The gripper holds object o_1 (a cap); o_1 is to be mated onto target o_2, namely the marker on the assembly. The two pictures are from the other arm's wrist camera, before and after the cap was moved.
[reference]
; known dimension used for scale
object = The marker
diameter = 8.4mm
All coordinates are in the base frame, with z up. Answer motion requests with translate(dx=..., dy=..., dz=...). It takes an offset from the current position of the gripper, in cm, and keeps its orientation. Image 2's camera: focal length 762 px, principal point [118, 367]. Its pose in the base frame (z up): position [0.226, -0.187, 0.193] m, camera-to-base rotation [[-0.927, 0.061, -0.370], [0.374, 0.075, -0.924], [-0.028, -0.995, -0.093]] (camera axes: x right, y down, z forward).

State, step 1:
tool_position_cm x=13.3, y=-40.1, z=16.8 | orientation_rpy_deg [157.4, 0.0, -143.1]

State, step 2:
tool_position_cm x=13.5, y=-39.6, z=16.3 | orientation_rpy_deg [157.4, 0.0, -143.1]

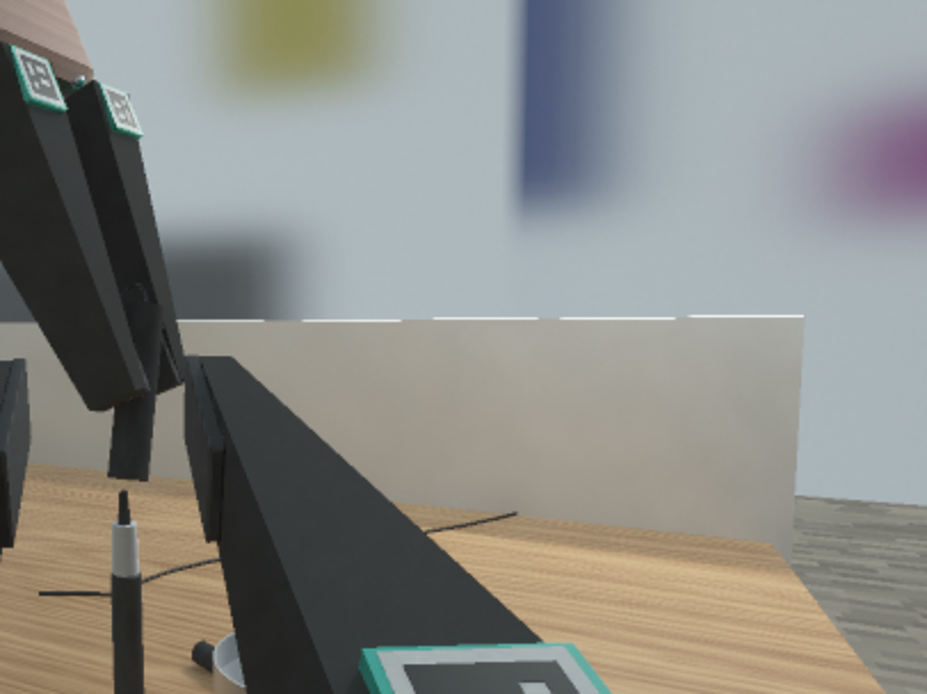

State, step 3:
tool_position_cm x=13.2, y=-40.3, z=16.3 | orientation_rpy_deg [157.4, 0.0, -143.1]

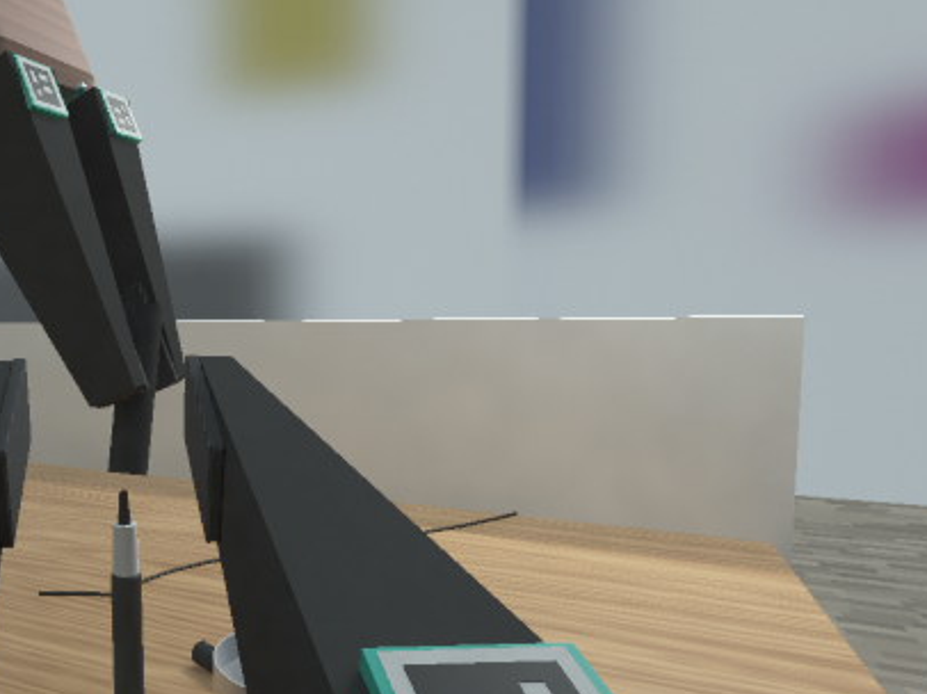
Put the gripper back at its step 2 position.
translate(dx=0.3, dy=0.7, dz=0.0)
